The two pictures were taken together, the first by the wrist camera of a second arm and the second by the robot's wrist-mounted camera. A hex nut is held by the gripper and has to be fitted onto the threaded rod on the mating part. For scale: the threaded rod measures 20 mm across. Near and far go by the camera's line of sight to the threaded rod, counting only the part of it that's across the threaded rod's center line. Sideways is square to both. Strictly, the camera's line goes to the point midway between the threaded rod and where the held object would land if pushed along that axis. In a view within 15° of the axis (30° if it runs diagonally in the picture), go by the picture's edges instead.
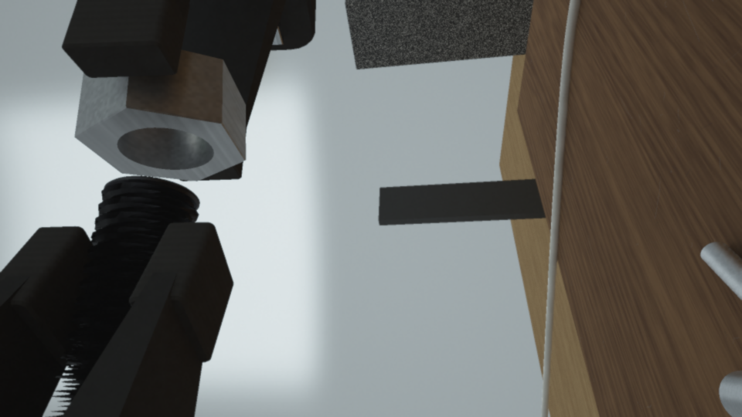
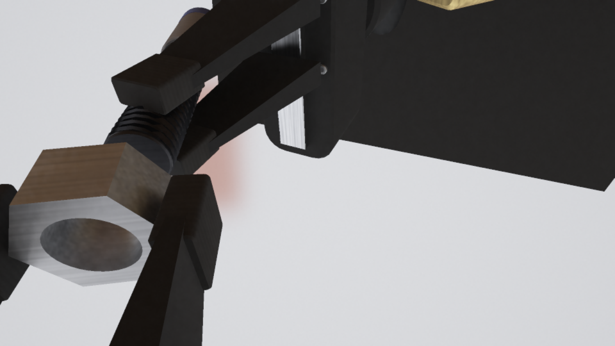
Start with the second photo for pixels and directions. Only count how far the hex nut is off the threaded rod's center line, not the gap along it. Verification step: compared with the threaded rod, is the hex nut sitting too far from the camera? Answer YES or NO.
YES
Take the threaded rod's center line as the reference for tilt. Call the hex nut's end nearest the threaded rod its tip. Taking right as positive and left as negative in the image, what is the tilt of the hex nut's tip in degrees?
-6°
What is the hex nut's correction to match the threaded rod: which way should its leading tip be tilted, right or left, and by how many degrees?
Right, 6 degrees
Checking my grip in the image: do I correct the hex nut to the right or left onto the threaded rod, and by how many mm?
Right, 2 mm
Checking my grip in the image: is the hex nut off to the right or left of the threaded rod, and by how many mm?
Left, 2 mm
